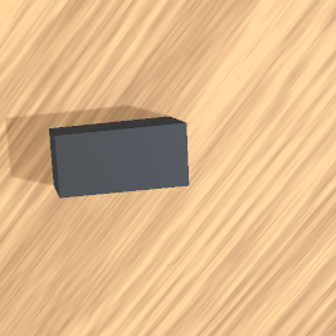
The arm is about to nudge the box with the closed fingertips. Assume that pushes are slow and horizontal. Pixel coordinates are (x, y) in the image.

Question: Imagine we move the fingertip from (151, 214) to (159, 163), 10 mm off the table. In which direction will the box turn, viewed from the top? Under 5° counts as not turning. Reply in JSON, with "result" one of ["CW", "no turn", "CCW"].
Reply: {"result": "CCW"}
